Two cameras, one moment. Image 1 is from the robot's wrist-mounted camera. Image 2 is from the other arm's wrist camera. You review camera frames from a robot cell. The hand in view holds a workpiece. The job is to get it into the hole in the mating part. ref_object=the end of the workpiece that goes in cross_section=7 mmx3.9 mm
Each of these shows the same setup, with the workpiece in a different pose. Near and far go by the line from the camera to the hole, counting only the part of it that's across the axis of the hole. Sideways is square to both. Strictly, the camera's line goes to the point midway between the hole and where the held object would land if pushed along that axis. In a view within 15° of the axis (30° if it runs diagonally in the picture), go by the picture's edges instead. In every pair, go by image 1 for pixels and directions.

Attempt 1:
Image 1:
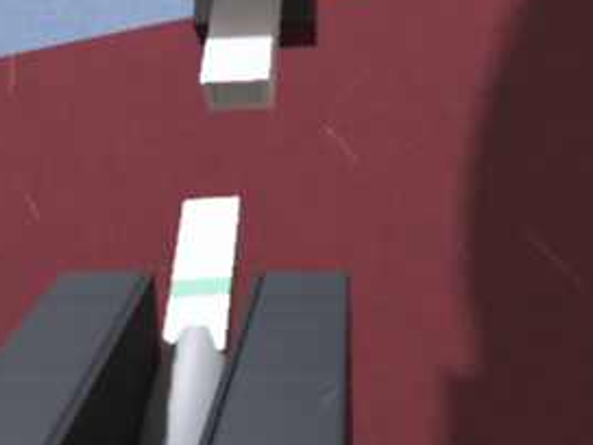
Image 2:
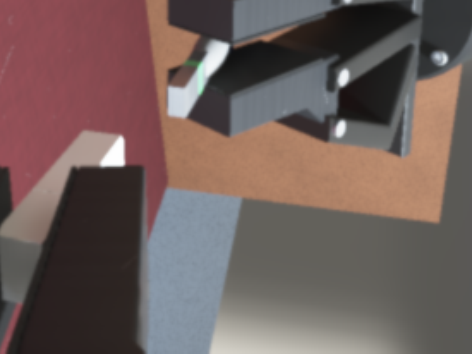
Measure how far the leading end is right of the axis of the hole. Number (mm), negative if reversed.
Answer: -1.4
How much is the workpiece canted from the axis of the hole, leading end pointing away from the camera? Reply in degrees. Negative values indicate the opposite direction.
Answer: 0.0
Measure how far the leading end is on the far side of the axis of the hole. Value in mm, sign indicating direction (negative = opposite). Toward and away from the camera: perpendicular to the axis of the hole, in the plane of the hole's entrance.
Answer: -5.9
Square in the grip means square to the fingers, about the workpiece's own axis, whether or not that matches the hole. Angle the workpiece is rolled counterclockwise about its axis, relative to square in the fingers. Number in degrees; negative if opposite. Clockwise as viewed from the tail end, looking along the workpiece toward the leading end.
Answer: 0.8
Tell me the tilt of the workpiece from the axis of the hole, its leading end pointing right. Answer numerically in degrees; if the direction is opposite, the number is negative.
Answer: 0.0
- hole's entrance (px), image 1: (237, 94)

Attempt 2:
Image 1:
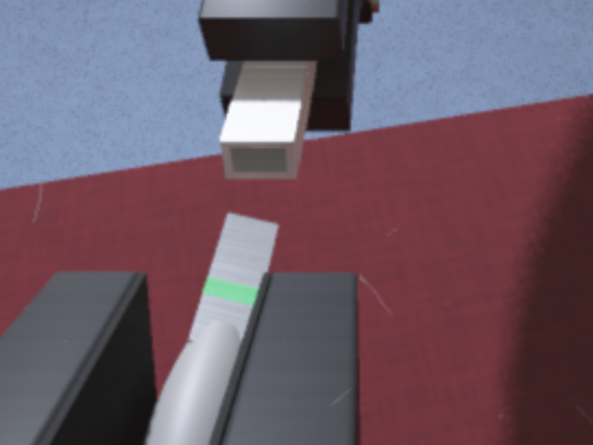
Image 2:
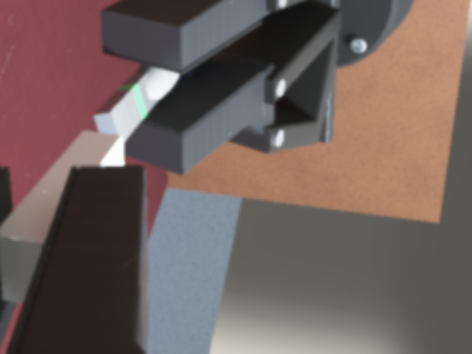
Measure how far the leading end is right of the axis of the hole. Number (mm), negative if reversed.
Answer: 1.0
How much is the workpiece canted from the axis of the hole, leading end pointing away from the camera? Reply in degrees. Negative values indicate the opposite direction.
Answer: 0.7
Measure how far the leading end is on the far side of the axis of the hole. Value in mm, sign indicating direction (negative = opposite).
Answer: 3.3
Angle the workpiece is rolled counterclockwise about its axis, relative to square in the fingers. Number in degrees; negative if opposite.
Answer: -16.8
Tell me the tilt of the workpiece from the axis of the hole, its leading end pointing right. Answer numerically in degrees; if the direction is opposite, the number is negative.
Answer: 1.9
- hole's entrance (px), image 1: (259, 160)

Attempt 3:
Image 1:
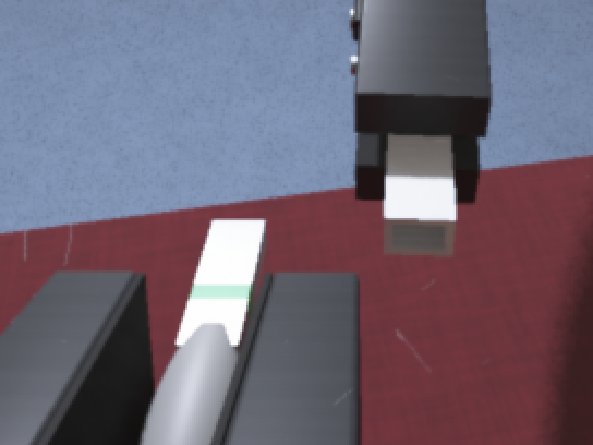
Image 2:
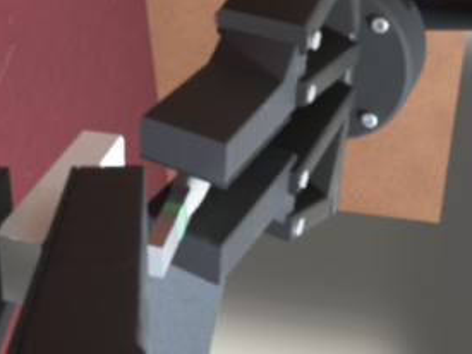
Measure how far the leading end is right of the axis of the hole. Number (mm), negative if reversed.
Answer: -25.6
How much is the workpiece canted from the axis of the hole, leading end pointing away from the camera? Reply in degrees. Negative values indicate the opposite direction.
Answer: 0.0
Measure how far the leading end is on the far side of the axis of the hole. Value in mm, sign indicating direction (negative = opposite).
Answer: -4.2
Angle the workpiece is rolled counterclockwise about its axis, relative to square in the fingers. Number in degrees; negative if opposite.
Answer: 0.0
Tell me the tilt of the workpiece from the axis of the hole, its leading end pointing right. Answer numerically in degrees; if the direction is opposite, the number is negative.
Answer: 0.0
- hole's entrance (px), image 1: (419, 237)

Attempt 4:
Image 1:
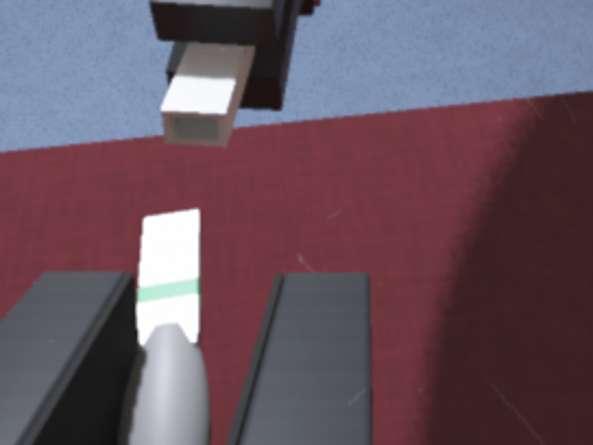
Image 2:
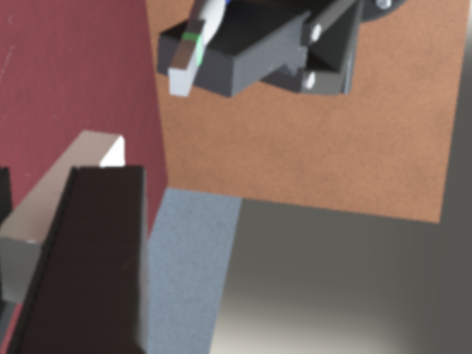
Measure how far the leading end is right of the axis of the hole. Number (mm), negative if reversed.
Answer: 1.6
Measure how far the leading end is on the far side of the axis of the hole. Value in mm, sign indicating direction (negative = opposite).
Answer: -6.7
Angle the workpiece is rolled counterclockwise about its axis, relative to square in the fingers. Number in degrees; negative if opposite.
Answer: -0.3
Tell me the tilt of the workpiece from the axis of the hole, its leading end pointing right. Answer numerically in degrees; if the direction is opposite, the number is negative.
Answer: -12.1
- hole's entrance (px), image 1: (194, 128)

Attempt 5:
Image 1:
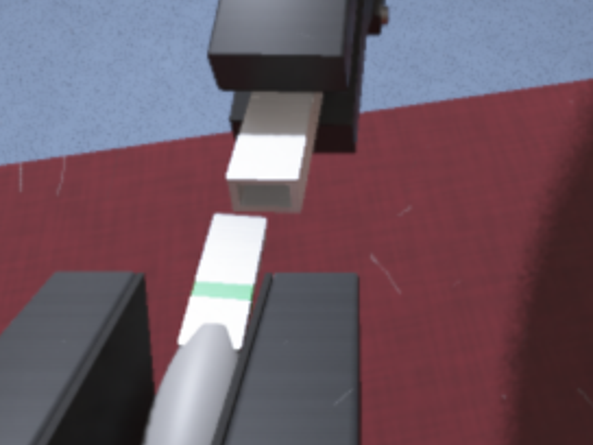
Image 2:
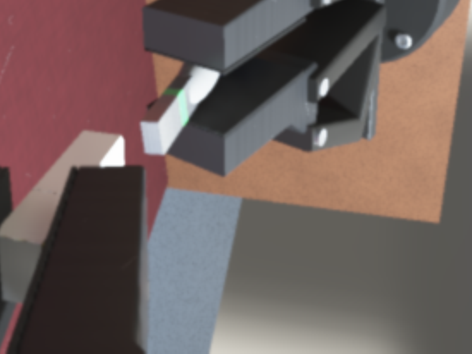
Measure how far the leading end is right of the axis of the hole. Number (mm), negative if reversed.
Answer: -2.2
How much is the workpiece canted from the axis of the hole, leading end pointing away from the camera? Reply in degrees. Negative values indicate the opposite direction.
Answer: 3.4
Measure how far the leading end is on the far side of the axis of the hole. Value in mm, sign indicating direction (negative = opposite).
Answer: -5.0
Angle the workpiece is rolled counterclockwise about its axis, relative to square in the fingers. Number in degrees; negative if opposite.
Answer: -6.3
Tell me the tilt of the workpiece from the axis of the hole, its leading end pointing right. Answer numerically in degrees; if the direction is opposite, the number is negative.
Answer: -0.8
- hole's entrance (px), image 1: (264, 195)
